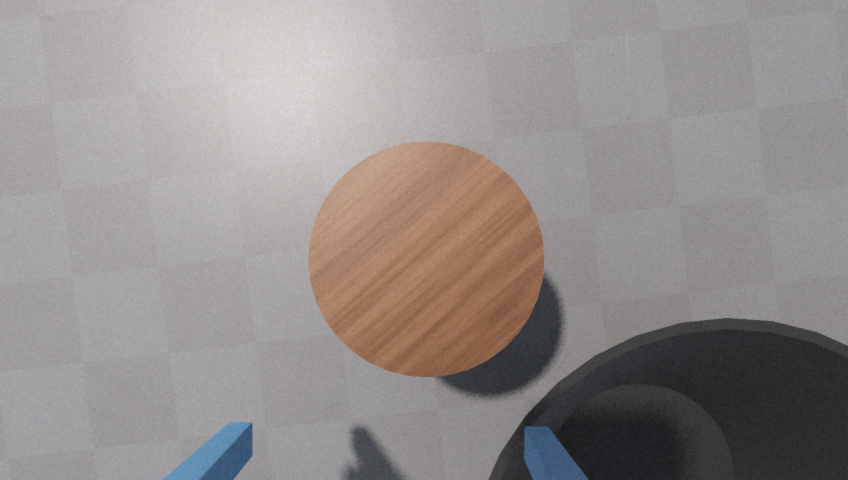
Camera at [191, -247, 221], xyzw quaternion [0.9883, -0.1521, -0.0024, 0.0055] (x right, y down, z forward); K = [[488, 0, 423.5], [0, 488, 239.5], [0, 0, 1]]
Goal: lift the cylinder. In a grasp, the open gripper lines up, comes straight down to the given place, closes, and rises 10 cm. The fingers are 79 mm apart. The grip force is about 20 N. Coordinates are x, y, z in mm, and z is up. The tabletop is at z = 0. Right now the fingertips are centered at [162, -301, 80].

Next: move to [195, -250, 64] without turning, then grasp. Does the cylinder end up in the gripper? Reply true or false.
true

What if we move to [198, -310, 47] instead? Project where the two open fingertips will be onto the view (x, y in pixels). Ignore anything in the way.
[388, 394] and [609, 397]

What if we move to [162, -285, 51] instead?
[268, 359] and [493, 362]
